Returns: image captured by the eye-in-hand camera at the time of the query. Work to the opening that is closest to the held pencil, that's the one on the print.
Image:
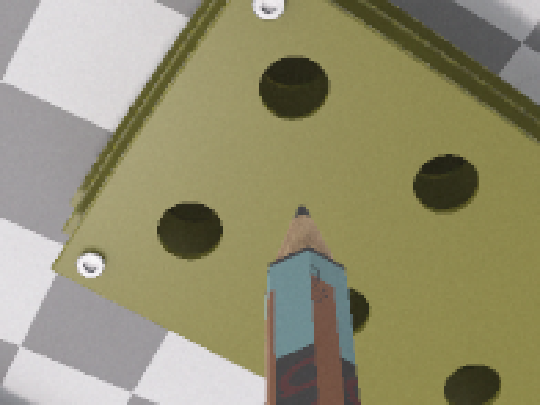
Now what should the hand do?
It's lined up and straight, so push it straight in.
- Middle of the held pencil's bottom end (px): (301, 208)
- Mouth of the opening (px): (294, 88)
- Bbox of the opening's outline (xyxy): [258, 55, 329, 120]
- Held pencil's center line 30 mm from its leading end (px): (308, 336)
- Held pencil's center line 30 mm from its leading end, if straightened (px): (309, 336)
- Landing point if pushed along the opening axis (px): (295, 88)
